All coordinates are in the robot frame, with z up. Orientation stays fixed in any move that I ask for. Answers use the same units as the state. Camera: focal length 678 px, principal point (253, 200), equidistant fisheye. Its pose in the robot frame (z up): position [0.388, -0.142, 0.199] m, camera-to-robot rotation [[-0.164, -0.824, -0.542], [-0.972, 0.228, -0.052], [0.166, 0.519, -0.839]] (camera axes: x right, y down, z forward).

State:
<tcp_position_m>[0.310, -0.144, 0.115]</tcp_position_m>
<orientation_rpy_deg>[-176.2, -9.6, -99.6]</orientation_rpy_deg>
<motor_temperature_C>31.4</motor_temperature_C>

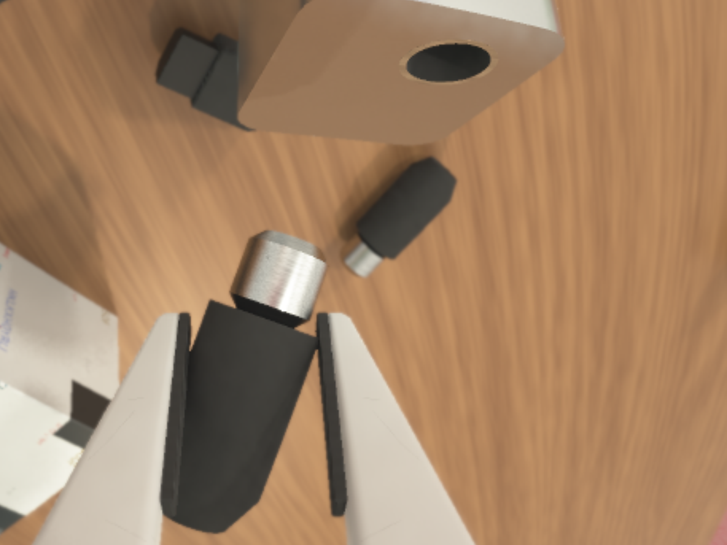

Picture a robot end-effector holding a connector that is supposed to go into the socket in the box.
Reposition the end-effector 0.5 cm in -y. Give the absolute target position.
[0.310, -0.149, 0.115]
